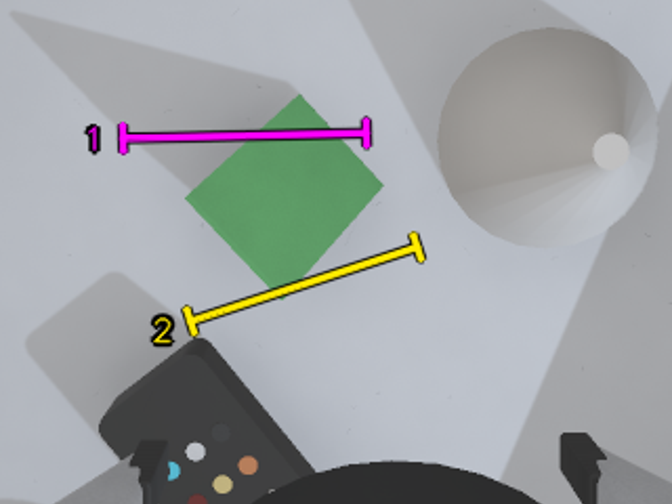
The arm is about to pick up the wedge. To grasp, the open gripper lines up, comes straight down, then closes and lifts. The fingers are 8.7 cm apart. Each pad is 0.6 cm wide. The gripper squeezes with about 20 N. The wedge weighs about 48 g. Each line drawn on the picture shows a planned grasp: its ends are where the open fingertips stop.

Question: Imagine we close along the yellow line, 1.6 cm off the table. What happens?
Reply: A finger catches its edge, and pushes it aside.
